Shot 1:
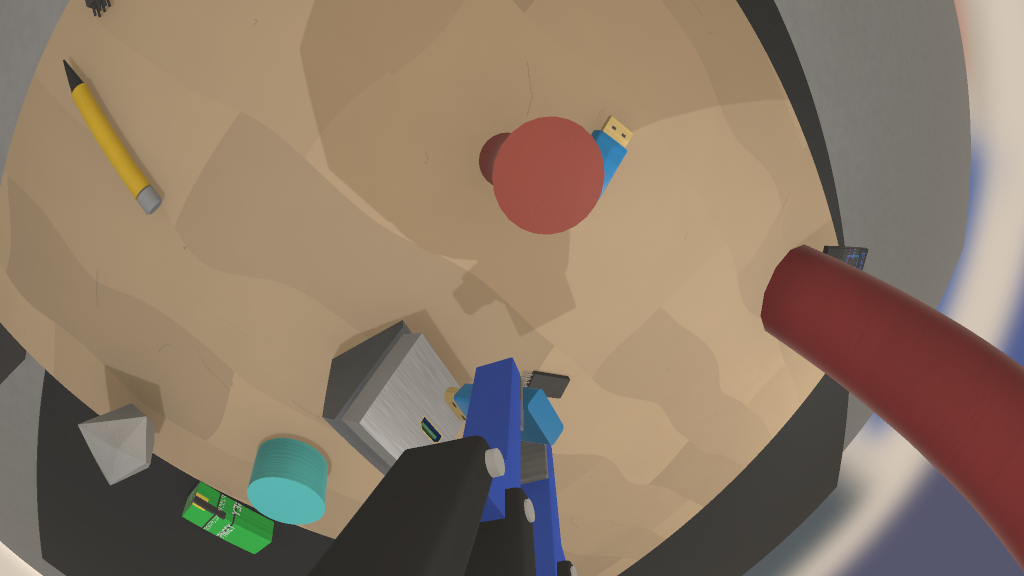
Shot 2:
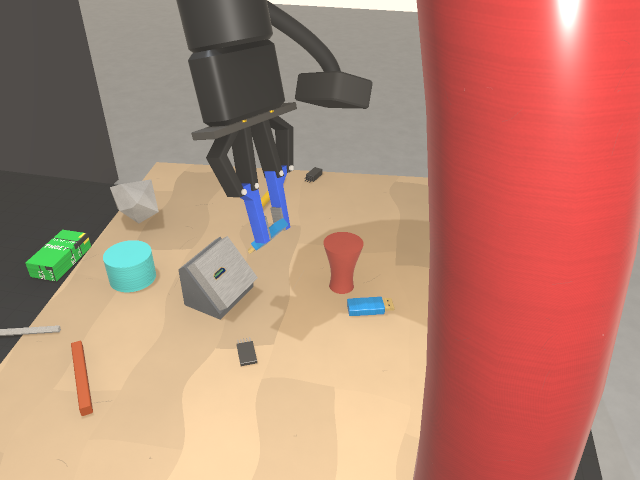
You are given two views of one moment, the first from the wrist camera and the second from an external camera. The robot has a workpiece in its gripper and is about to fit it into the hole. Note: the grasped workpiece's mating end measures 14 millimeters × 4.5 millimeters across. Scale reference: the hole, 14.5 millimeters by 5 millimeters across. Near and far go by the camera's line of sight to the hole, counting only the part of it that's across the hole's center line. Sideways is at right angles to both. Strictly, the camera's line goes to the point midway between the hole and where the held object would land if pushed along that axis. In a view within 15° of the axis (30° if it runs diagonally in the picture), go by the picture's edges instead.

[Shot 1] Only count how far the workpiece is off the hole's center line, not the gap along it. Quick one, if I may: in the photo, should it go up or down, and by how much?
Down, 11.1 mm
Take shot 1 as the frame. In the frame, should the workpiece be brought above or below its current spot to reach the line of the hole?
Below
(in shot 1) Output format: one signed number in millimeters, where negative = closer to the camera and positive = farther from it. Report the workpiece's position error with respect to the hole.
-19.3
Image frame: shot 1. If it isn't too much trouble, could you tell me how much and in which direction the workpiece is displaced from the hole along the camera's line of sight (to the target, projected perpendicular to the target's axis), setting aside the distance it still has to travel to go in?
19.3 mm toward the camera
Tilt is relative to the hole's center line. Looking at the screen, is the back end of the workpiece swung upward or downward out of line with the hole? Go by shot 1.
downward
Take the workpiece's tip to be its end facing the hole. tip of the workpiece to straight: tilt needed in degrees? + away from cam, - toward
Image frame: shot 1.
-13°
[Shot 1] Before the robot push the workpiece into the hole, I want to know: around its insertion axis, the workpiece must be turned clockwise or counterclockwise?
Counterclockwise
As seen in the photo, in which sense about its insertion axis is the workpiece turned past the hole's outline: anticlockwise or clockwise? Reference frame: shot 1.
clockwise
